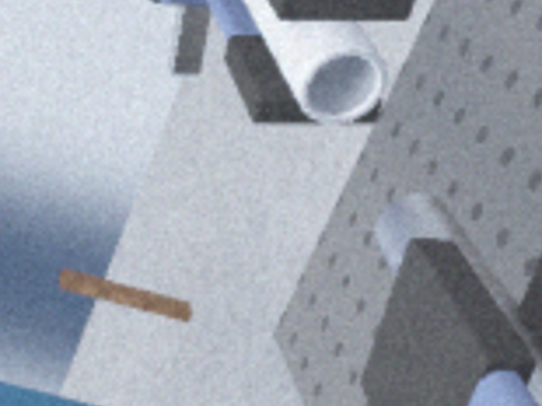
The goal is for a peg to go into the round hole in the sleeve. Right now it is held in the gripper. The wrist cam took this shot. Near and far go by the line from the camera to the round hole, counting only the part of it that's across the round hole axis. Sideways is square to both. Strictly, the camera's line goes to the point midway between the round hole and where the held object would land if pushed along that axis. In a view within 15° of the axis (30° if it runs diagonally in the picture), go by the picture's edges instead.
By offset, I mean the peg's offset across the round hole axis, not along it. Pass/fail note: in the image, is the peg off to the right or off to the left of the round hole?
Off to the left
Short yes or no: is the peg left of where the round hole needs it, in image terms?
Yes
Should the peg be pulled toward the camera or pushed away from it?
pulled
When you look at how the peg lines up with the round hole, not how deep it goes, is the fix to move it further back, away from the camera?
No
